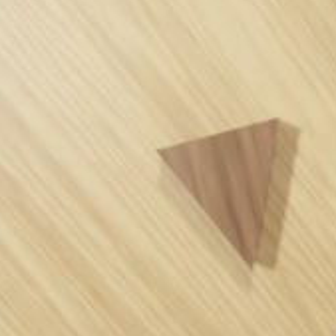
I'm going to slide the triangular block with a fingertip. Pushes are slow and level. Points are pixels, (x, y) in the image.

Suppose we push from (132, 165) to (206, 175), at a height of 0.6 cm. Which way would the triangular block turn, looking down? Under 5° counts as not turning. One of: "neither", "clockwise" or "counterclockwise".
clockwise
